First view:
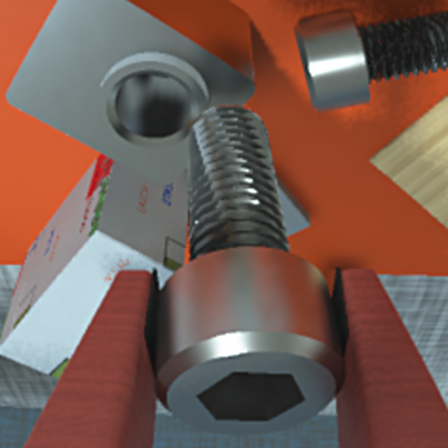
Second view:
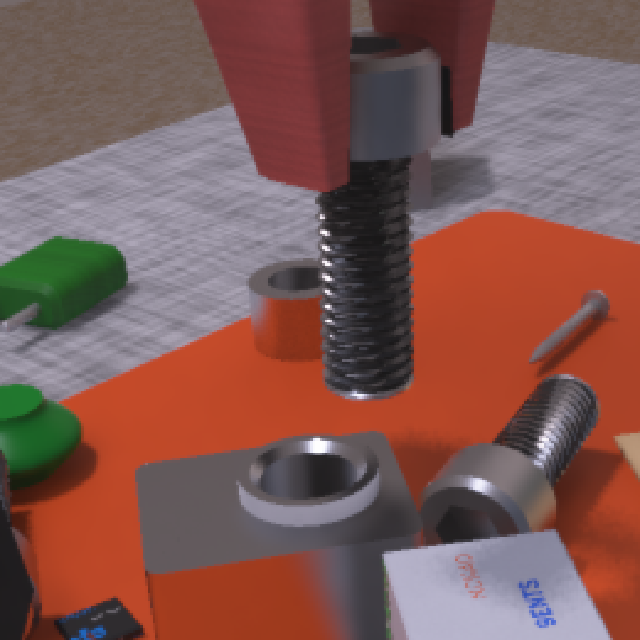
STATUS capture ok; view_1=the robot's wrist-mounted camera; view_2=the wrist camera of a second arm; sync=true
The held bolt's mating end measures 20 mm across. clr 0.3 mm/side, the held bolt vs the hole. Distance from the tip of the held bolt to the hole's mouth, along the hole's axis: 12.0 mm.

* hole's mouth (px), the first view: (152, 110)
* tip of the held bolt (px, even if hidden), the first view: (227, 137)
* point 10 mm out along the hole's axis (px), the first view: (148, 132)
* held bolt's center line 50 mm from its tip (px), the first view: (242, 295)
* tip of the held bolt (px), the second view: (368, 382)
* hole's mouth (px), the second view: (307, 468)
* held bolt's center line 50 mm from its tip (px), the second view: (362, 153)
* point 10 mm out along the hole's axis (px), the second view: (304, 426)
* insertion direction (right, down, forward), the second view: [0.06, 0.87, 0.49]
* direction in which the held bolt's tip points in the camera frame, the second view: [0.03, 0.89, 0.45]
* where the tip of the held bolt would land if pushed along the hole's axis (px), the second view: (372, 431)
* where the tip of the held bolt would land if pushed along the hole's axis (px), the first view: (227, 111)

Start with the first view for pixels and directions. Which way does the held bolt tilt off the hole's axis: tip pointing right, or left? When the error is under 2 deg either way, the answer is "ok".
left

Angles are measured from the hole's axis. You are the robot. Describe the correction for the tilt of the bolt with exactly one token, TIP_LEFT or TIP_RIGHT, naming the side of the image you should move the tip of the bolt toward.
TIP_RIGHT

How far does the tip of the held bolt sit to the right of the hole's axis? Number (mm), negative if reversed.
+19.7

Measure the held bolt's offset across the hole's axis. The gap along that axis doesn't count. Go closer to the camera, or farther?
Farther.

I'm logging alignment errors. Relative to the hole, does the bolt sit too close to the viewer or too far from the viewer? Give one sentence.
It sits too close to the viewer.

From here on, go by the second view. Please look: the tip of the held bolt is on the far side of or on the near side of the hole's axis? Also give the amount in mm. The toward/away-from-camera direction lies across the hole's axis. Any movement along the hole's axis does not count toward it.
far side, 13.8 mm
